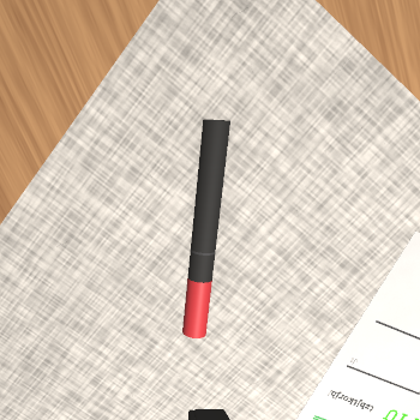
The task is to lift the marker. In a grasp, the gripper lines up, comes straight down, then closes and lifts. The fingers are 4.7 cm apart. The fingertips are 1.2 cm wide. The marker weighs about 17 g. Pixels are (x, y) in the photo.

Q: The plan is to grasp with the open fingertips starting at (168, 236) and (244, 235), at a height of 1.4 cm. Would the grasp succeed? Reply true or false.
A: false
